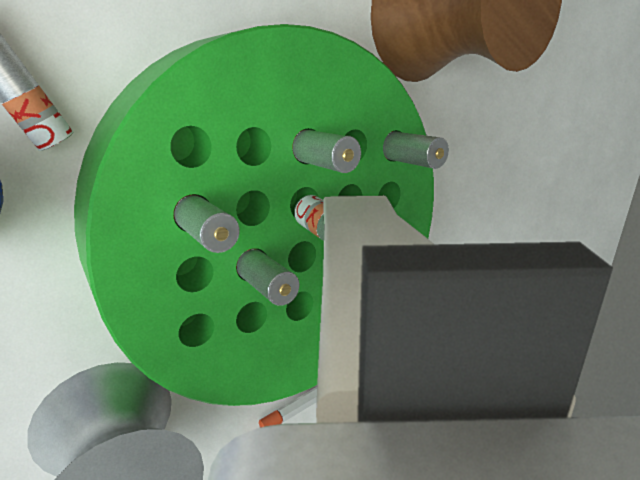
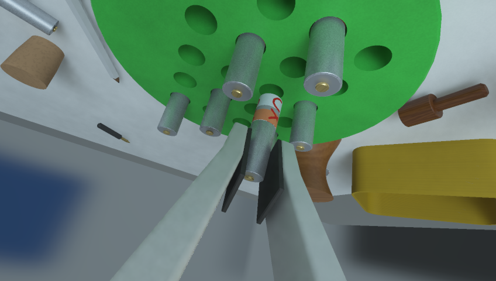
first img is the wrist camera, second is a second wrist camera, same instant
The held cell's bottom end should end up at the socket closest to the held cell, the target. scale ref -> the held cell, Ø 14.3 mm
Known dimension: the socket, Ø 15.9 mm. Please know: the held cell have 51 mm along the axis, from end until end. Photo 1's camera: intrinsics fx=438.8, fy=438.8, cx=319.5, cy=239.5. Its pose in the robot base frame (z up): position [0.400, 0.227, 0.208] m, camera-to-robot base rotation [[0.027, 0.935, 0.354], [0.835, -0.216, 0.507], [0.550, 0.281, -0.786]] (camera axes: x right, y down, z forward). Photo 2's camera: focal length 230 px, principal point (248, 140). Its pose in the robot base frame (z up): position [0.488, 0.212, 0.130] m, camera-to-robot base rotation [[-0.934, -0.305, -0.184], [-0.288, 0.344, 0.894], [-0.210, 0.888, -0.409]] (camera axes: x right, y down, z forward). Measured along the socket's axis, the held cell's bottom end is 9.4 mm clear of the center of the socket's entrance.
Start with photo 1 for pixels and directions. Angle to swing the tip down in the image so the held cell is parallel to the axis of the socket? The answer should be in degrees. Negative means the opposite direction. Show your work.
Tip at (308, 210)
10 mm back along its center line: (320, 217)
If it were straight, that would be at (321, 215)
The difference has a component of 2.2 px down in the image
At about 2.36 px/mm, that's 2.2 / 2.36 = 0.9 mm
Its tail end leans asin(0.9 / 10) = 5° that way, so its tip points up in the image
Final answer: +5
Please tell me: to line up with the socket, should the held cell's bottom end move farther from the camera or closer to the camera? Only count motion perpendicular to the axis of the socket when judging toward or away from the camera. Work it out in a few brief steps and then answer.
Photo 1: tip at (308, 210), socket at (305, 203)
Photo 2: tip at (270, 101), socket at (271, 92)
Let g be the gap along the axis, d the offset away from photo 1's camera, and s the offset downward in photo 1
s ≈ 2.1 mm
In photo 1 it looks 2.6 mm out along the axis: 0.57 g + 0.82 d - 0.01 s = 2.6
In photo 2 it looks 5.3 mm out along the axis: 0.8 g + 0.43 d - 0.42 s = 5.3
Solving: g = 9.6 mm, d = -3.5 mm
Final answer: farther
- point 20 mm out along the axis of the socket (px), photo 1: (329, 214)
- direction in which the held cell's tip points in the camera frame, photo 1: [-0.50, -0.36, 0.79]
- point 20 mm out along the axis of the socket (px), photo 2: (265, 118)
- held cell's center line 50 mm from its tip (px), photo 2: (249, 176)
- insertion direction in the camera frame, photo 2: [0.21, -0.89, 0.41]
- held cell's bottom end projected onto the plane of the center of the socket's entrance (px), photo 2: (273, 88)
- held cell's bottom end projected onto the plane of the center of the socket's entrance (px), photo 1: (297, 205)
